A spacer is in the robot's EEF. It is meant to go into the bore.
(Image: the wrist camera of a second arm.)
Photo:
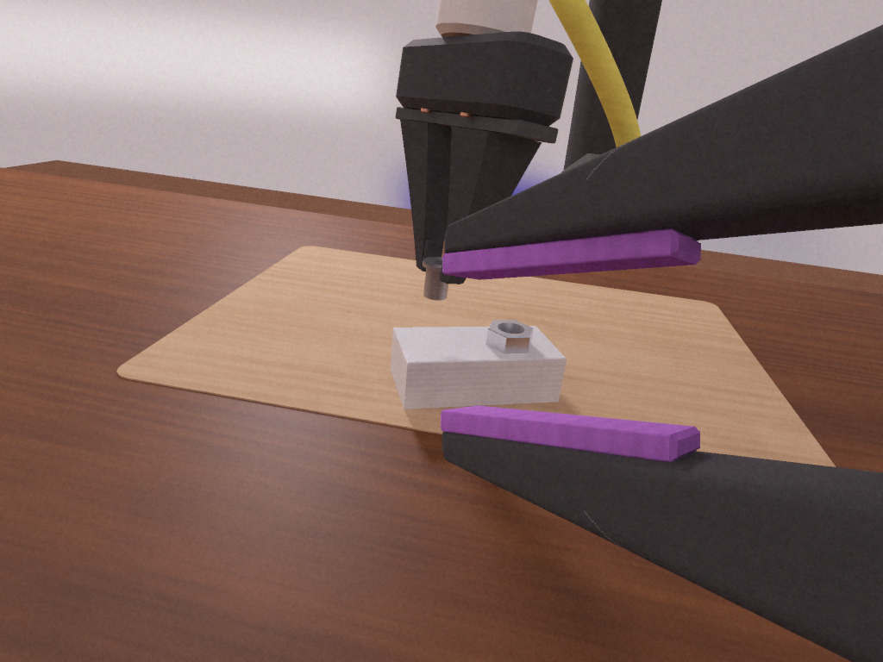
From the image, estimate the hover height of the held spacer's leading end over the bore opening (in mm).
11.4 mm
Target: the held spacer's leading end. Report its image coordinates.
[435, 295]
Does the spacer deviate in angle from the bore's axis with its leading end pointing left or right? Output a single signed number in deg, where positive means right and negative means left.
-2
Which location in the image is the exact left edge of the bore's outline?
[497, 326]
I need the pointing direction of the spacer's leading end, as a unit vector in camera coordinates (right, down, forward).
[-0.12, 0.89, 0.44]
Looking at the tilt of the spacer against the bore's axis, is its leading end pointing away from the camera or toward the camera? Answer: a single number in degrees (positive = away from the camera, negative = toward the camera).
2
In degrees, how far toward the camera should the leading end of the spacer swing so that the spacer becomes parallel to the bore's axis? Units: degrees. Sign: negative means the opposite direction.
2
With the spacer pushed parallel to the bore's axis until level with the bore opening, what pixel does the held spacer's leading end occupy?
[433, 316]
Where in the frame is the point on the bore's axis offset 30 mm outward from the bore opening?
[519, 271]
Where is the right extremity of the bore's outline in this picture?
[524, 329]
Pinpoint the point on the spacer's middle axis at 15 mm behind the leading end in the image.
[438, 267]
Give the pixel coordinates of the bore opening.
[511, 328]
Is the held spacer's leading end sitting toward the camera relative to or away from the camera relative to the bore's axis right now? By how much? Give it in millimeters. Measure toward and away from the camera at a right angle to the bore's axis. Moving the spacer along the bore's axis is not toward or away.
Away, 3.0 mm
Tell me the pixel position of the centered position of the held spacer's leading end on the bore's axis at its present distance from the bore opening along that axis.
[514, 307]
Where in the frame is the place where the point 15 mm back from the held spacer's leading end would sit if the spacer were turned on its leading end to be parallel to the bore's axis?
[437, 267]
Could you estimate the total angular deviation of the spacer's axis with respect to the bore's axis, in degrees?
3°
